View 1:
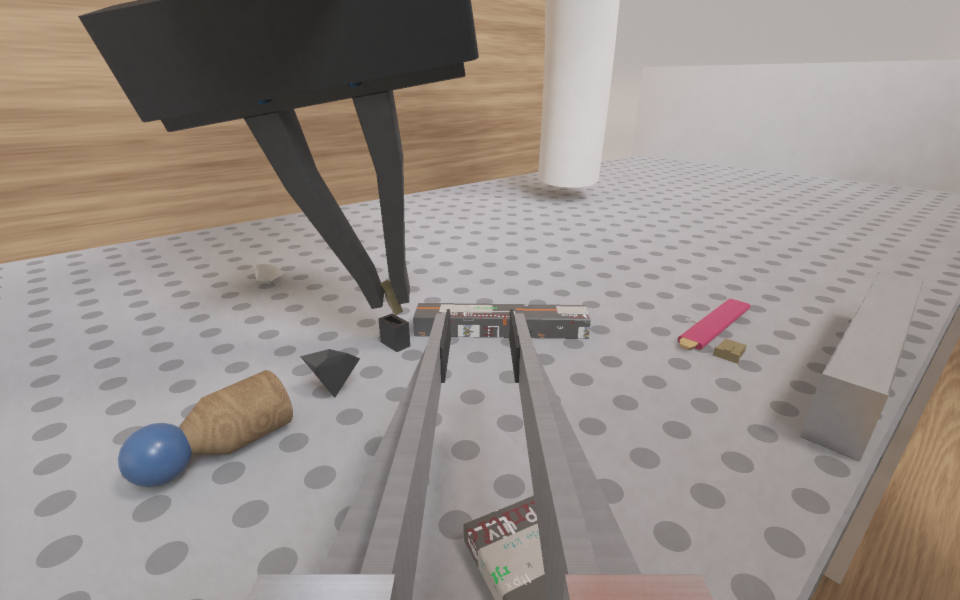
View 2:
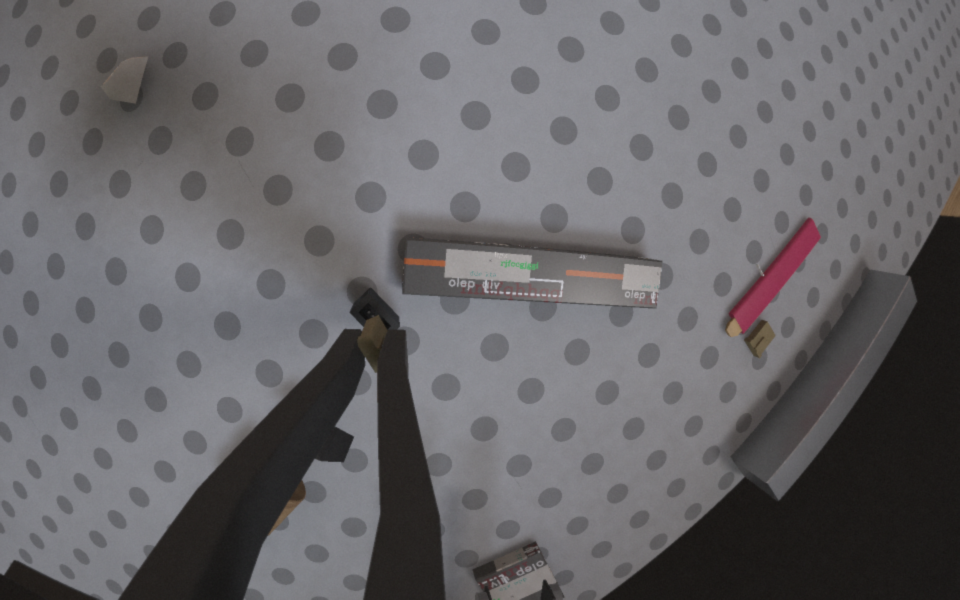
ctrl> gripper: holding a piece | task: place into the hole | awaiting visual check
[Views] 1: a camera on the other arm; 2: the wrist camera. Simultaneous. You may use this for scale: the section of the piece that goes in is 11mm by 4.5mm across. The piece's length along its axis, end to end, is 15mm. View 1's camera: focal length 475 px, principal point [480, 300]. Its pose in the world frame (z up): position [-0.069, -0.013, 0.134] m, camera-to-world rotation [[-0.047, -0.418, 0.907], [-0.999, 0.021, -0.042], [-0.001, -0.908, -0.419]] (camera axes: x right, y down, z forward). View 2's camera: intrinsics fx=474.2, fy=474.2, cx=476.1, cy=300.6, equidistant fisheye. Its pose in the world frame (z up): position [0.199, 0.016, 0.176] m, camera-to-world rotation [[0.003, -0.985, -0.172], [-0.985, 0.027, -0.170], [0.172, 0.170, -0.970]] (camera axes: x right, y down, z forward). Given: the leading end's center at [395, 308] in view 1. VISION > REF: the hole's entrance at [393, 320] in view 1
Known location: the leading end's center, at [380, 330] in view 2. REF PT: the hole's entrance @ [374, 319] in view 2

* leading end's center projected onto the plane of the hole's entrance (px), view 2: [381, 325]
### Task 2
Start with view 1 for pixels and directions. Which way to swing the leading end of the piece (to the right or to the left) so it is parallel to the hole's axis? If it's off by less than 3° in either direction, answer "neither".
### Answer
left
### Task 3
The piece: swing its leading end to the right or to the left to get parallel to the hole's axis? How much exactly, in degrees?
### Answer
left, 12°
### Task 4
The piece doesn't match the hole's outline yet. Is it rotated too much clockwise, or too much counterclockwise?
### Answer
It's rotated too much clockwise.
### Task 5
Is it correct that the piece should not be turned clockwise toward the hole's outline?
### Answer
Yes
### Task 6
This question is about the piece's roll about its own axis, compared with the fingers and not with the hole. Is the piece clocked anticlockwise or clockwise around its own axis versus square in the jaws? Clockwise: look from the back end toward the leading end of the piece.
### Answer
anticlockwise
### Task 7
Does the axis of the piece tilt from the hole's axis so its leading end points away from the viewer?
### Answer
yes
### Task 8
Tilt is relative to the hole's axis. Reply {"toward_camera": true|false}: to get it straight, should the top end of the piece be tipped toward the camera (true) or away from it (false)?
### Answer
{"toward_camera": false}
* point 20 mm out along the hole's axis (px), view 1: [390, 287]
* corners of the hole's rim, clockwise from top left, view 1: [383, 318], [391, 315], [403, 322], [395, 325]
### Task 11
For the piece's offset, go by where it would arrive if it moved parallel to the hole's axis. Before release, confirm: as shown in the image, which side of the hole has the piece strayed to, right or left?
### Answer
Right
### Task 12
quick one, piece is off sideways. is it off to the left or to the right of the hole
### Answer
to the right
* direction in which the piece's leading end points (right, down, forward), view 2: [0.00, -0.42, 0.91]
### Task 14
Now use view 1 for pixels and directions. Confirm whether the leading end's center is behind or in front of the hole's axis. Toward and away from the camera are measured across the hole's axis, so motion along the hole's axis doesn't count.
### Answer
in front
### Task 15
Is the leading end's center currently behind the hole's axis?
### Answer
no
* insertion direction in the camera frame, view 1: [0.00, 0.91, 0.42]
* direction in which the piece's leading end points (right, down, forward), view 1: [0.15, 0.75, 0.64]
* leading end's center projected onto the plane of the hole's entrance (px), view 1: [397, 322]
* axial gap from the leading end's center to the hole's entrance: 8.3 mm
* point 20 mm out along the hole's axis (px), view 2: [372, 332]
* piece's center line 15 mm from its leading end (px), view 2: [372, 354]
